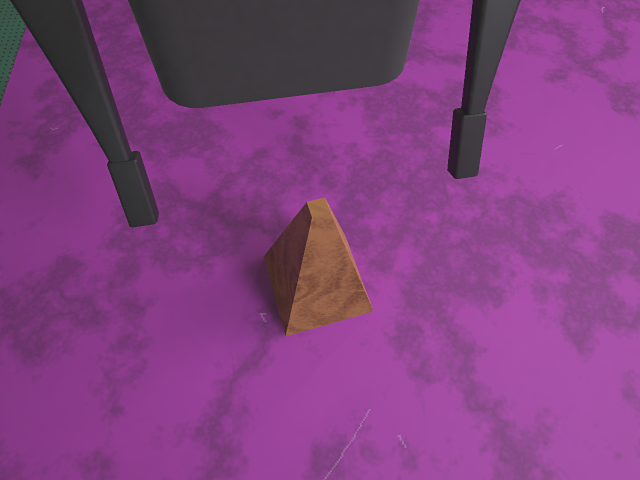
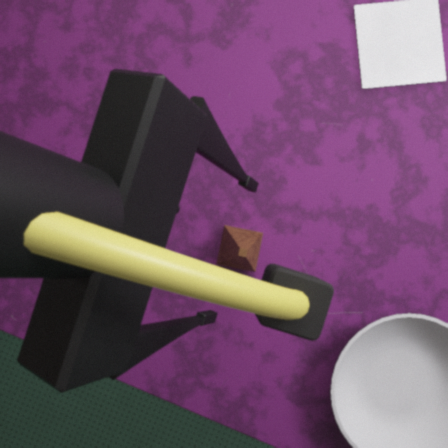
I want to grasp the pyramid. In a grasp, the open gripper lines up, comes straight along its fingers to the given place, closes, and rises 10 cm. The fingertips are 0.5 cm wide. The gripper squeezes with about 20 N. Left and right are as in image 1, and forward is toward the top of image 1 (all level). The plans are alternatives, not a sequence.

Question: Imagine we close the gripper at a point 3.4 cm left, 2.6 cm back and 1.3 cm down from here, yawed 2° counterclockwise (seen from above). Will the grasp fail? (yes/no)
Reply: yes

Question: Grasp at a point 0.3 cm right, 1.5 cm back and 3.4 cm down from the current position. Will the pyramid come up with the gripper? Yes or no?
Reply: Yes

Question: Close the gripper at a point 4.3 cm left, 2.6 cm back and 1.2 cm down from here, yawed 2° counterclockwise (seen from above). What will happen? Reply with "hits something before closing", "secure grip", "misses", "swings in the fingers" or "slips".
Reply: hits something before closing

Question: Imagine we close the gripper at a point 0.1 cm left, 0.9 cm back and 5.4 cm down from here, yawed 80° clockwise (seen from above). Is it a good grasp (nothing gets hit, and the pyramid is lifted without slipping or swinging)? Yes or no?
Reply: Yes

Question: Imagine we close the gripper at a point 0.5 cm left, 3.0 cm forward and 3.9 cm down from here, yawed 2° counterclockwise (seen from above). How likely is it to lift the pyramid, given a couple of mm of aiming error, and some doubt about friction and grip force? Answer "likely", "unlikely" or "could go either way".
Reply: unlikely

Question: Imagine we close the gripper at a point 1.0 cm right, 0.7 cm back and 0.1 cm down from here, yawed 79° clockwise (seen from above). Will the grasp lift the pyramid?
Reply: No.

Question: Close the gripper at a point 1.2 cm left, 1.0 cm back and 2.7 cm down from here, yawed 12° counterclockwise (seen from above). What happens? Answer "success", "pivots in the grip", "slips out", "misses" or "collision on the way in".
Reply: success

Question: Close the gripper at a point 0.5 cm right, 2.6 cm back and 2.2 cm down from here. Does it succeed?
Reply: No.

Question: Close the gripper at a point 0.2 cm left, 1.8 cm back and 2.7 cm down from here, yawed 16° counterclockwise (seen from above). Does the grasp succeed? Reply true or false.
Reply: true

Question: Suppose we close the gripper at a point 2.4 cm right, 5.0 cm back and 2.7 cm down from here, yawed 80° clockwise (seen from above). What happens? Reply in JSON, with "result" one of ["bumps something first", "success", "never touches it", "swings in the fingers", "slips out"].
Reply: {"result": "bumps something first"}

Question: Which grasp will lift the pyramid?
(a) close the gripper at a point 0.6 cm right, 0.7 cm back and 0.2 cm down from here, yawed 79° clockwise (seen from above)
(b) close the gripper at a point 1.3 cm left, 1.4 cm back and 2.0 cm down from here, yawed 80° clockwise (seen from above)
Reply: (a)
